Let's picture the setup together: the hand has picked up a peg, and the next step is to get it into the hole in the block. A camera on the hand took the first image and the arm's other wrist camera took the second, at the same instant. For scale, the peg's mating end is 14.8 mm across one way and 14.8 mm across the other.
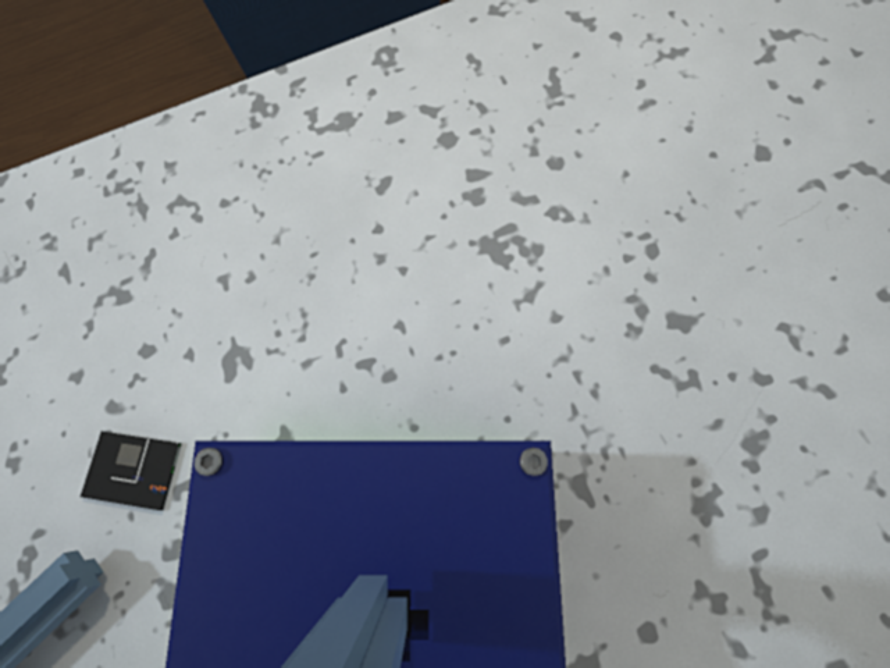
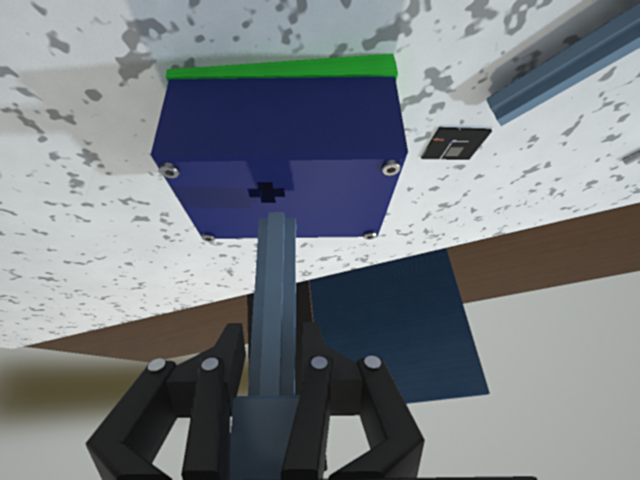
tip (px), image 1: (372, 613)
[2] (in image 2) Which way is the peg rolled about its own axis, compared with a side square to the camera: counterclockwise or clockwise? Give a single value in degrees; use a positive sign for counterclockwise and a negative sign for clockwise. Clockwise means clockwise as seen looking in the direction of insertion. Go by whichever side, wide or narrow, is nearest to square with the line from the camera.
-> 6
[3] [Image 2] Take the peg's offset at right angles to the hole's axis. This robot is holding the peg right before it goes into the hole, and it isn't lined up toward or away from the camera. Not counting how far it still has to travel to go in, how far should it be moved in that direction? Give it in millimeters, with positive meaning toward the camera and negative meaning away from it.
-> +4.3 mm
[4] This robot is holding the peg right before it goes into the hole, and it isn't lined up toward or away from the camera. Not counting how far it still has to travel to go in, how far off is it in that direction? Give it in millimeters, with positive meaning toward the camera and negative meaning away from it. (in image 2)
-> -4.3 mm
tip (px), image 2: (277, 221)
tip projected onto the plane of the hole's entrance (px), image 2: (278, 199)
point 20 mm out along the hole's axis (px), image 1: (389, 654)
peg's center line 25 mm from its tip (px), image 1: (354, 652)
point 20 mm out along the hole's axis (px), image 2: (264, 235)
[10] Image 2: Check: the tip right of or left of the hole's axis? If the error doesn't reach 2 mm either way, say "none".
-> right
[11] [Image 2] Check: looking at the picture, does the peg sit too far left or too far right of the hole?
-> Too far right
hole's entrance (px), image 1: (396, 624)
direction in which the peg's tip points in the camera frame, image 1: [0.00, 0.28, 0.96]
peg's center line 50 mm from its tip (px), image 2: (273, 346)
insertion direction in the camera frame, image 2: [-0.01, -0.90, 0.44]
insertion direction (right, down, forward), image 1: [0.00, 0.28, 0.96]
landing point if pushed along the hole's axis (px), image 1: (377, 601)
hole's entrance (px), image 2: (266, 192)
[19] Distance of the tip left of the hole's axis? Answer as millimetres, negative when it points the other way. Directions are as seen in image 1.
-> 4.6
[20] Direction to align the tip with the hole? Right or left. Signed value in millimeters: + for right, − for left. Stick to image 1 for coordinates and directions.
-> 4.6
